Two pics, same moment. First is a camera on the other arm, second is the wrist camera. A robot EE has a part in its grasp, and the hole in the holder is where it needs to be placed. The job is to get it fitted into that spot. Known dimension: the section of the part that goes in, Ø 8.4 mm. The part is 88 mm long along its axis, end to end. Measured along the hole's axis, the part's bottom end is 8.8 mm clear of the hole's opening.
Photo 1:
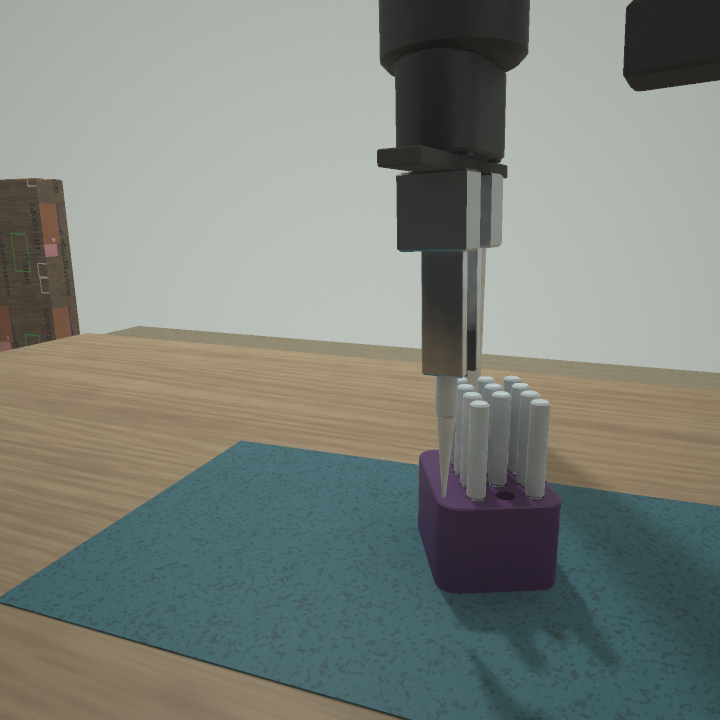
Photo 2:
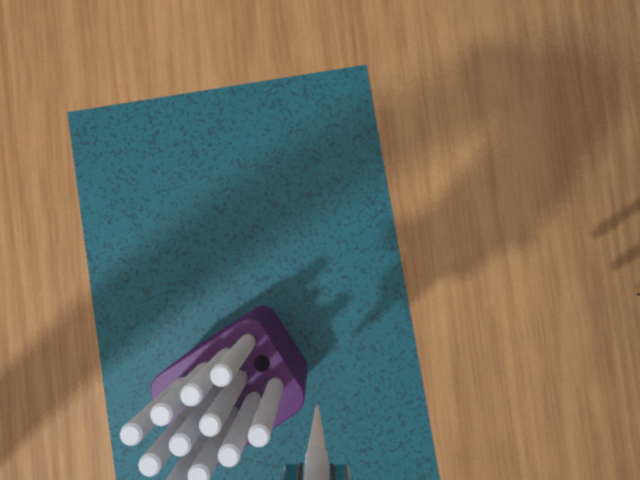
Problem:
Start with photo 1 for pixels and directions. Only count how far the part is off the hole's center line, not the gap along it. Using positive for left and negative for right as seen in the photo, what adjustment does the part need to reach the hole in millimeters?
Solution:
-28.9 mm

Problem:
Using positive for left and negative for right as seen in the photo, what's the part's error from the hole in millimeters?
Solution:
+28.9 mm

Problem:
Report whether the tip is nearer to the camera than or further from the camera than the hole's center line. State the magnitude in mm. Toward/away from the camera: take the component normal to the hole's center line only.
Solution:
24.4 mm nearer

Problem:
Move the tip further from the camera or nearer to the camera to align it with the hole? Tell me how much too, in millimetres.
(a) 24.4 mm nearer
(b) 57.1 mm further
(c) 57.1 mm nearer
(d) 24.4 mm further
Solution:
d

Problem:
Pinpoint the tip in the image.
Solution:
[443, 496]

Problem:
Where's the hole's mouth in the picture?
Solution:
[505, 495]

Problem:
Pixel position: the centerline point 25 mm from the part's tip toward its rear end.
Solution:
[445, 445]

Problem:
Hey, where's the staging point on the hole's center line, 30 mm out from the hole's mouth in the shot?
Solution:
[508, 439]

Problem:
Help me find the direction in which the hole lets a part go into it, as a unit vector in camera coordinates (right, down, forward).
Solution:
[0.01, 0.97, 0.23]

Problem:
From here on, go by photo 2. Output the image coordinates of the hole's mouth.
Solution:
[261, 363]

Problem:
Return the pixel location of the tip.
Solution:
[317, 406]

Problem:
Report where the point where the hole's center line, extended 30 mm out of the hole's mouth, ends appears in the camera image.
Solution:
[249, 386]

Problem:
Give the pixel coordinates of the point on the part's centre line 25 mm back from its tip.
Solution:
[316, 433]

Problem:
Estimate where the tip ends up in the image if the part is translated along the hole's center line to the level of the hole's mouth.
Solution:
[317, 398]

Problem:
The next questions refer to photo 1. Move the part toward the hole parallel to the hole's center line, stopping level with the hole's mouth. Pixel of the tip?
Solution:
[443, 513]

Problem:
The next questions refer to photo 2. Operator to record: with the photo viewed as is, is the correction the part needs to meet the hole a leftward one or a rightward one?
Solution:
Leftward

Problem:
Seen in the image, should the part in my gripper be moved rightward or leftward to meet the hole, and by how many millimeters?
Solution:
Leftward, 35.8 mm
